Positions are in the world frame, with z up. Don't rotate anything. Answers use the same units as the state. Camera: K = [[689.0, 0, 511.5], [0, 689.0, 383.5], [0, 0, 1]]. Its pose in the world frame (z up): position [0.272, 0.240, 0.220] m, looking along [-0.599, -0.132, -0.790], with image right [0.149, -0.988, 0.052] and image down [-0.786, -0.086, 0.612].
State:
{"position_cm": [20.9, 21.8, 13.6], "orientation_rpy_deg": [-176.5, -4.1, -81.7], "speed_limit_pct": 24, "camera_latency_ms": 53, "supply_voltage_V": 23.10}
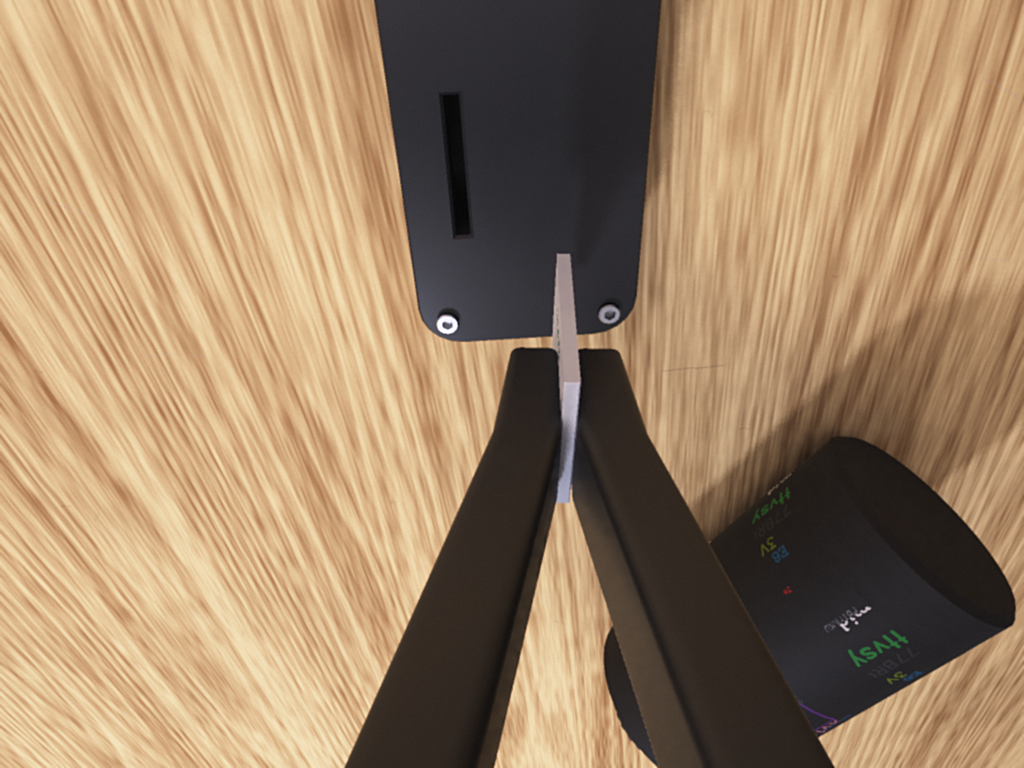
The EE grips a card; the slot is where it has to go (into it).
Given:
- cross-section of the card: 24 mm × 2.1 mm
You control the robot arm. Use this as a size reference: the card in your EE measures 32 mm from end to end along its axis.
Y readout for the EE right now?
21.8 cm
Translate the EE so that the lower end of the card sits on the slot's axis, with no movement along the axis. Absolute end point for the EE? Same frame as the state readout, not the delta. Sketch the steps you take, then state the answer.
Now at [20.9, 21.8, 13.6]
Move by [1.7, 2.0, 0.0]
x: 20.9 + 1.7 = 22.6
y: 21.8 + 2.0 = 23.8
z: 13.6 + 0.0 = 13.6
Answer: [22.6, 23.8, 13.6]
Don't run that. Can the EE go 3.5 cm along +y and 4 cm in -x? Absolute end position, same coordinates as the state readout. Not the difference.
[16.9, 25.3, 13.6]
